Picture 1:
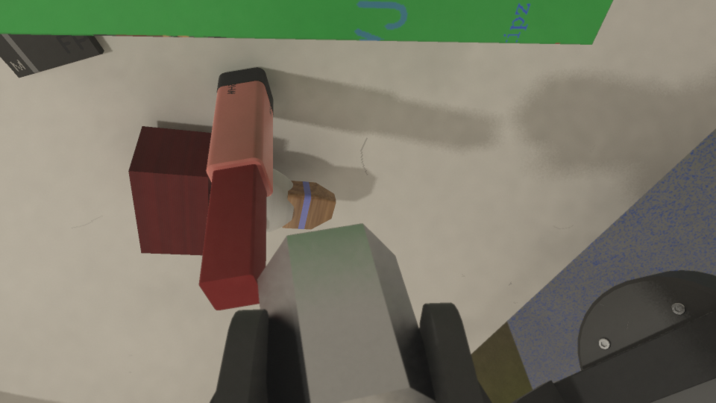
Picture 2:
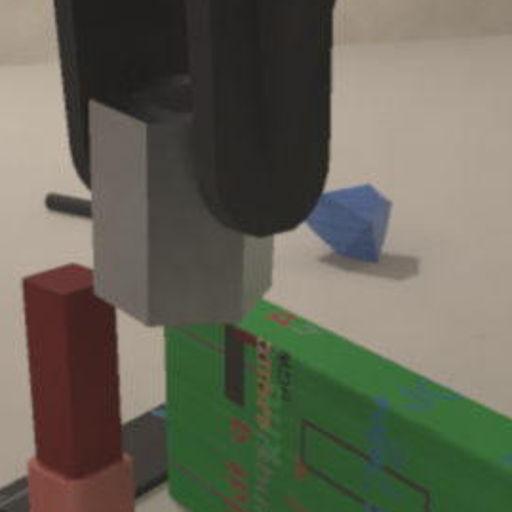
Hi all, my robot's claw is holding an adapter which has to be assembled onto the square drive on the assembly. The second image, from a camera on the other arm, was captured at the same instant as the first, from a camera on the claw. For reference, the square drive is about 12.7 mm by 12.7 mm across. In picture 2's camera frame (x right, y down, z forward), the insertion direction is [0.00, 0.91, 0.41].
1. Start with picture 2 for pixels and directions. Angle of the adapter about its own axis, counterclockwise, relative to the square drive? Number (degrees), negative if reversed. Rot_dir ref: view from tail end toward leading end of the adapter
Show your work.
Across its leading end, its midline runs from [119, 311] to [243, 273]
Matched to the square drive, that would run from [125, 314] to [237, 270]
So it's rolled about 7° clockwise
=> -7
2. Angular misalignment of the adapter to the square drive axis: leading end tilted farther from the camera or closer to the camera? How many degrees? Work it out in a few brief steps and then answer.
If it were straight, the adapter would be seen about 70° from end-on
It's seen about 65° from end-on
Its tail end leans 70 - 65 = 5° closer to the camera, so its leading end points farther from the camera
=> farther, 5°
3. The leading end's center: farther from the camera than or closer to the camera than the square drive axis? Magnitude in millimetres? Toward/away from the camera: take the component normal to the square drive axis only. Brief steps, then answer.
Picture 2: leading end at [183, 291], square drive at [68, 278]
Picture 1: leading end at [327, 265], square drive at [233, 293]
Let g be the gap along the axis, d the offset away from picture 2's camera, and s the offset to the right in picture 2
s ≈ 20.6 mm
In picture 2 it looks -3.4 mm out along the axis: 0.94 g + 0.33 d - 0.02 s = -3.4
In picture 1 it looks 20.1 mm across the axis (right is positive): -0.93 d + 0.37 s = 20.1
Solving: g = 1.5 mm, d = -13.4 mm
=> closer, 13.4 mm
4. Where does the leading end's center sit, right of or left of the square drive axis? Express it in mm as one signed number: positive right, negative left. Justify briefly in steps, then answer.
Leading end at [183, 291], square drive at [68, 278]
Gap along the axis ≈ 1.5 mm
Pushed straight on, it lands at [184, 299]
Its miss has a component of 114.7 px right
Scale that way ≈ 5.58 px/mm
Offset = 114.7 / 5.58 = 20.6 mm
=> 20.6
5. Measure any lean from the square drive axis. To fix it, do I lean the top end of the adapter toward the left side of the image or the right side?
Left side
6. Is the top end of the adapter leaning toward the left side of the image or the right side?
Right side
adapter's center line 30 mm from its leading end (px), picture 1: [355, 399]
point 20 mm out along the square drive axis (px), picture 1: [228, 375]
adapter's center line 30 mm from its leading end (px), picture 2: [186, 124]
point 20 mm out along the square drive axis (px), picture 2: [61, 171]
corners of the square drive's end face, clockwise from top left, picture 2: [19, 278], [73, 262], [117, 277], [62, 294]
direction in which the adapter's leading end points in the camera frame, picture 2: [-0.04, 0.87, 0.49]
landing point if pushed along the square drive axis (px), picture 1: [327, 260]
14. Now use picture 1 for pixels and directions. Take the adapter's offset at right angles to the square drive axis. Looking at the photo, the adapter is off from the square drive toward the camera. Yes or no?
Yes
